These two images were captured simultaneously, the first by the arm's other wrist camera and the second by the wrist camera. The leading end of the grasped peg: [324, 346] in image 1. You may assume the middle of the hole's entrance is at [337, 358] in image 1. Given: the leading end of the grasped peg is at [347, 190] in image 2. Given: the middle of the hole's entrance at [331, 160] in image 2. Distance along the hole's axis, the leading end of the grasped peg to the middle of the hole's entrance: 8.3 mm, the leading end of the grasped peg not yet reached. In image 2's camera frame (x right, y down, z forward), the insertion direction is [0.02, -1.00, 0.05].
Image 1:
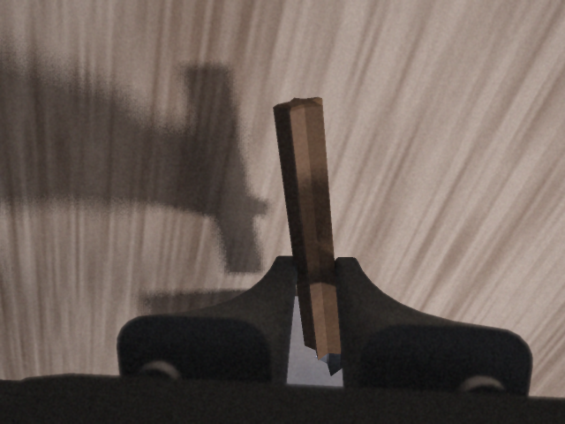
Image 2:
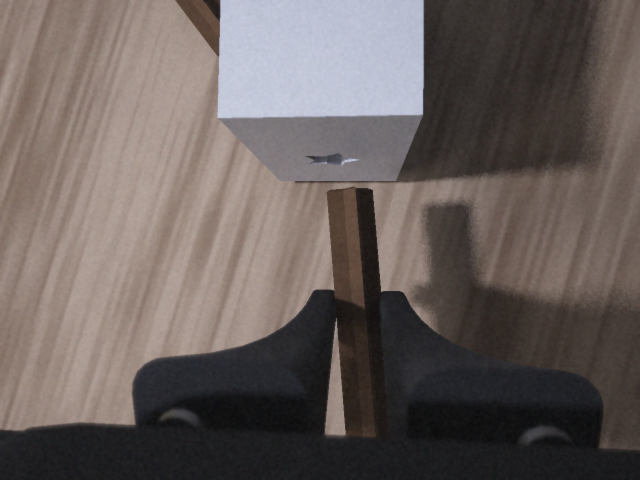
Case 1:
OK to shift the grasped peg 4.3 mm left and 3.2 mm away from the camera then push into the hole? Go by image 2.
Not yet. Tilt the grasped peg's tail end 5° left, pivoting on its tip. Then make that move, and push it straight in.

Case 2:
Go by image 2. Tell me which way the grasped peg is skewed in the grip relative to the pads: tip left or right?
Left
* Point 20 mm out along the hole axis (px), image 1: [339, 311]
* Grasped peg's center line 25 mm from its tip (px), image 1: [318, 282]
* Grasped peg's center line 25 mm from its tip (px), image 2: [355, 290]
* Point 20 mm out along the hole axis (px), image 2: [329, 237]
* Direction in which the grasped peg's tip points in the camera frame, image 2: [-0.08, -1.00, 0.05]
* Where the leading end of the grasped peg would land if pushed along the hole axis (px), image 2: [347, 157]
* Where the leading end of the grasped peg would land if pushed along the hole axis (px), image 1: [324, 364]
